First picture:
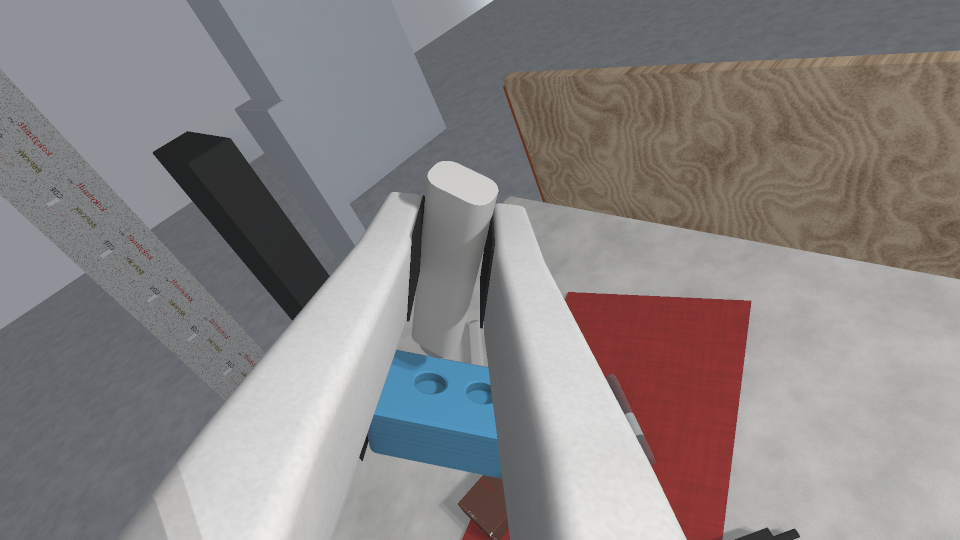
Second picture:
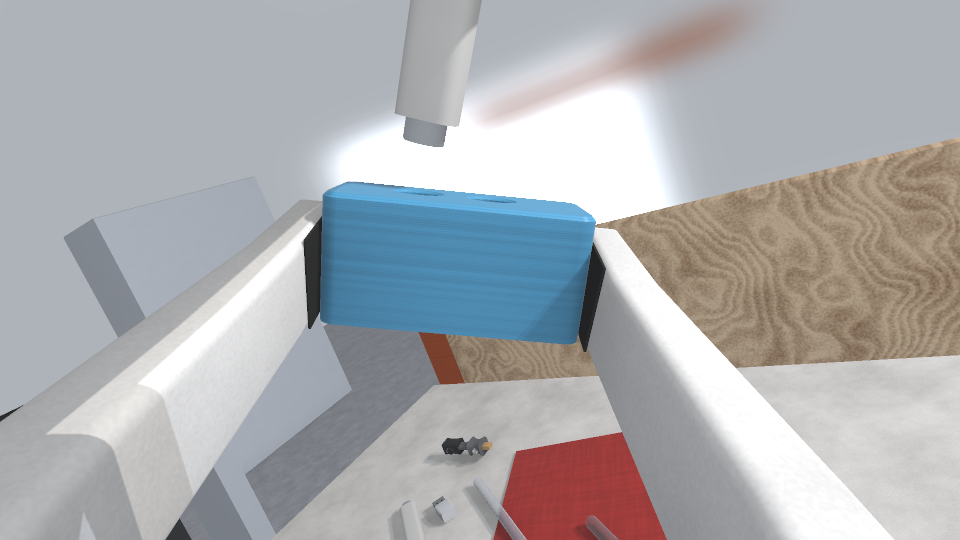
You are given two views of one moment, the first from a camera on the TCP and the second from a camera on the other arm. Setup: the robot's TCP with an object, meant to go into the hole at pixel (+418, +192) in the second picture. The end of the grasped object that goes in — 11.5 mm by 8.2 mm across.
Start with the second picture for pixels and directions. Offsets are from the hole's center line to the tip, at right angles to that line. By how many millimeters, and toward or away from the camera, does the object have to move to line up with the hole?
6.7 mm toward the camera.

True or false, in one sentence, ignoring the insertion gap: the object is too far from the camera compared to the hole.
True, it is too far from the camera.

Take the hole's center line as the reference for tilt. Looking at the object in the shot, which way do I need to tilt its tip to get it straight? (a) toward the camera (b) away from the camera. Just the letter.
a

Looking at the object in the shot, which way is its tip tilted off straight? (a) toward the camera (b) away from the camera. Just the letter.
b

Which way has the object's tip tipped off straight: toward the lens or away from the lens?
Away from the lens, by 6°.

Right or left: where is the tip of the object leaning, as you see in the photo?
left

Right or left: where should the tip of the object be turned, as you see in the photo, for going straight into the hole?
right
